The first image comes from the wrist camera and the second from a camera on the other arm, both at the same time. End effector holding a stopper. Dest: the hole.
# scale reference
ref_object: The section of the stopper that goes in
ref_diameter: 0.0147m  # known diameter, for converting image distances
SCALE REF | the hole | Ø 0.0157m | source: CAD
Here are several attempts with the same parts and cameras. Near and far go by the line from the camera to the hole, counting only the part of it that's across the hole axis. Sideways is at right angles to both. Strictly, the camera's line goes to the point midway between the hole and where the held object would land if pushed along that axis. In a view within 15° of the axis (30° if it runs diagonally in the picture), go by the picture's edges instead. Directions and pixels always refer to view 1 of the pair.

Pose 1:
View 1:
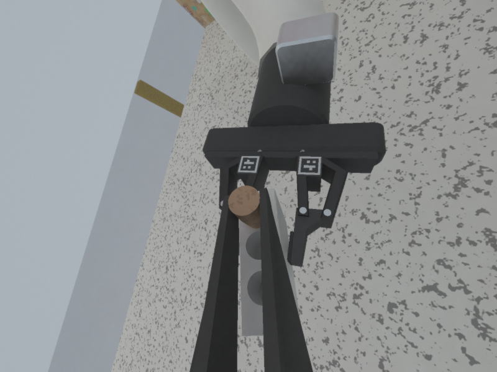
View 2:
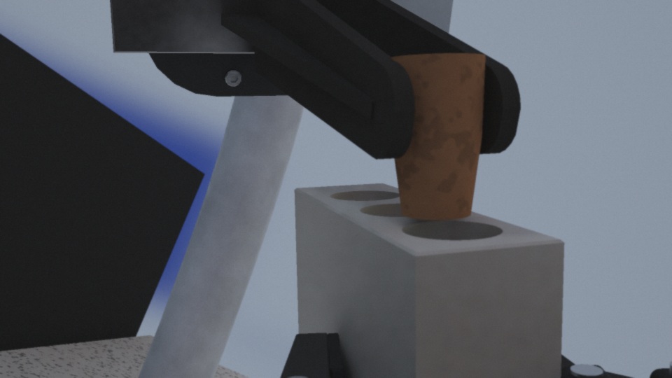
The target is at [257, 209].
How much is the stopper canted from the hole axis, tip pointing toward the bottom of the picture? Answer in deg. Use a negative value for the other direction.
0
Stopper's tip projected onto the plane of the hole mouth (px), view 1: [257, 219]

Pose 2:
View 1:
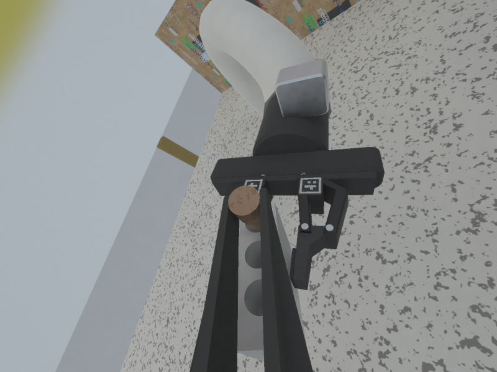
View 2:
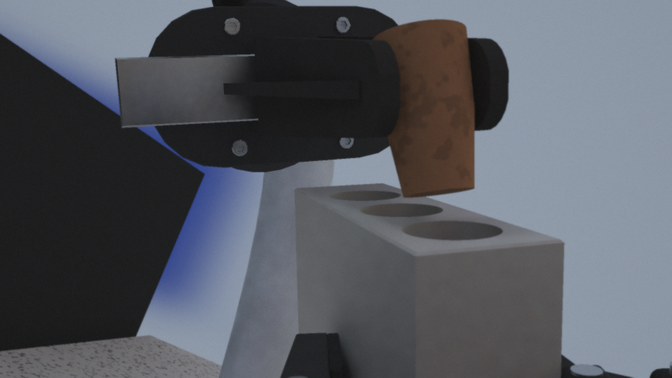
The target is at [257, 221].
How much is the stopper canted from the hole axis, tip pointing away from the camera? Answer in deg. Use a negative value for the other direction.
14
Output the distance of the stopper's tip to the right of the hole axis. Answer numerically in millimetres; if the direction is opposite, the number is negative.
0.1
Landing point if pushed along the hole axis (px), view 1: [259, 224]

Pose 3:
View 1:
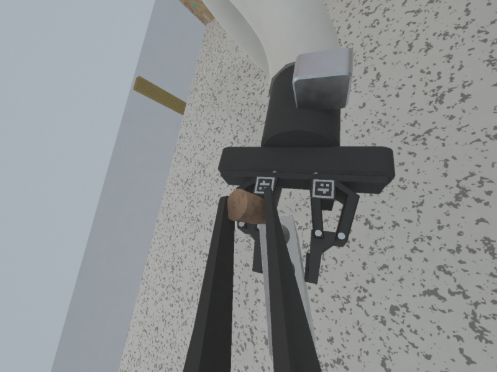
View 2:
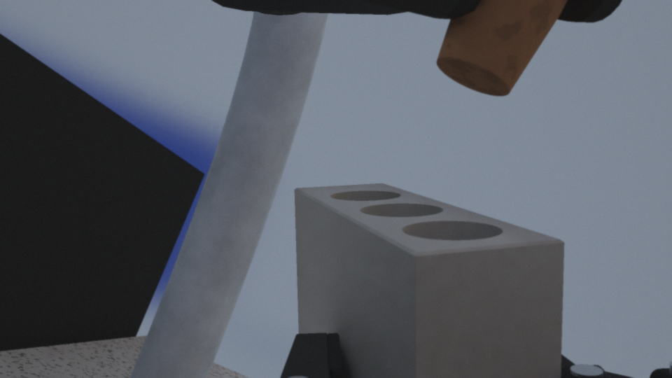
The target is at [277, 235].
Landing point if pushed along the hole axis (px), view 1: [276, 226]

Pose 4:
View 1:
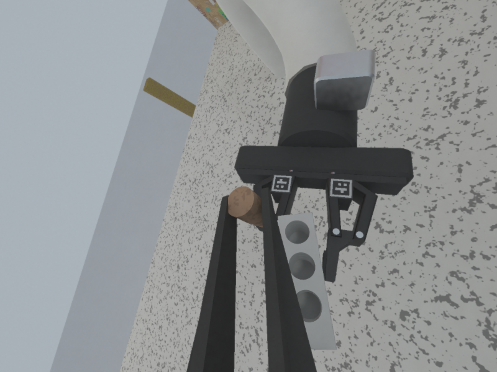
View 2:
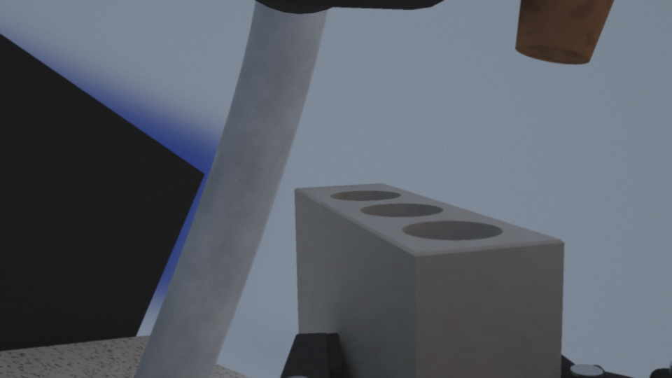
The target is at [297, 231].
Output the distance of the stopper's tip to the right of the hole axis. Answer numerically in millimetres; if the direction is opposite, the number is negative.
-15.0
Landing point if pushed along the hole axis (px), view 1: [272, 231]

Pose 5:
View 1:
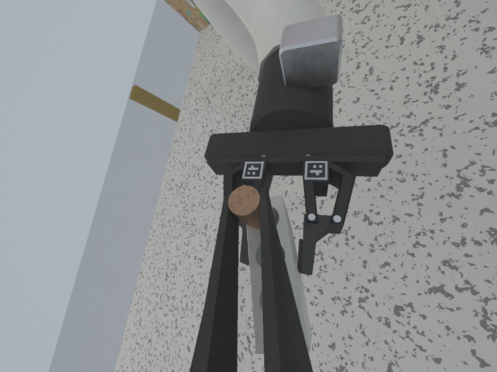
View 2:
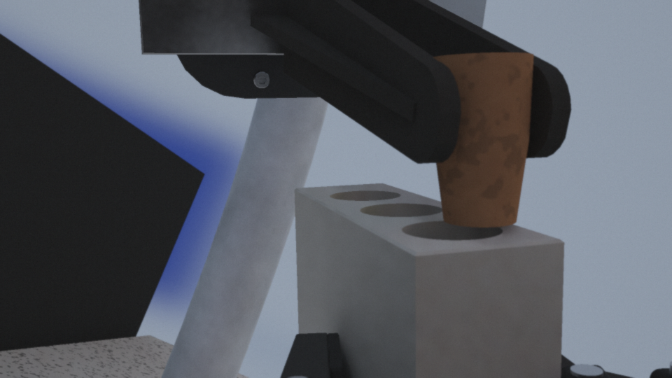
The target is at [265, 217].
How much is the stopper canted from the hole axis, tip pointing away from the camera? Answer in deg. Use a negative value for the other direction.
0
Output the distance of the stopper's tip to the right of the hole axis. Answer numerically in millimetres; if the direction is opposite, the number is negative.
-4.7
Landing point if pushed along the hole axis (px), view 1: [257, 219]

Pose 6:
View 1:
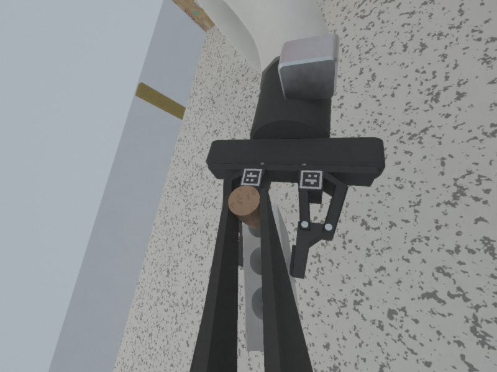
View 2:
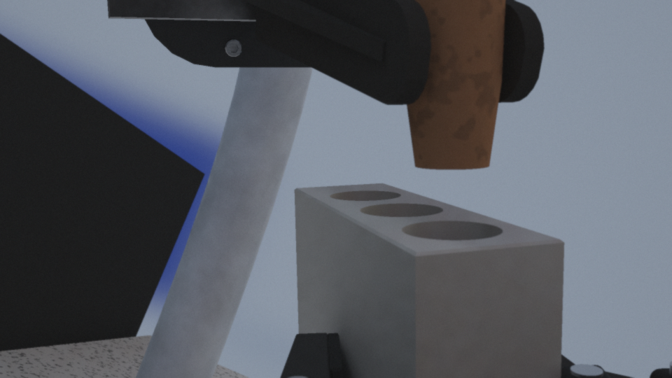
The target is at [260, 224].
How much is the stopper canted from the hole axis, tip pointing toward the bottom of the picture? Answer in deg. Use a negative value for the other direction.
0
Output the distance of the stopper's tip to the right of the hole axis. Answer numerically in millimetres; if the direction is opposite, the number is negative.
0.0
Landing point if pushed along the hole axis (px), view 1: [260, 224]
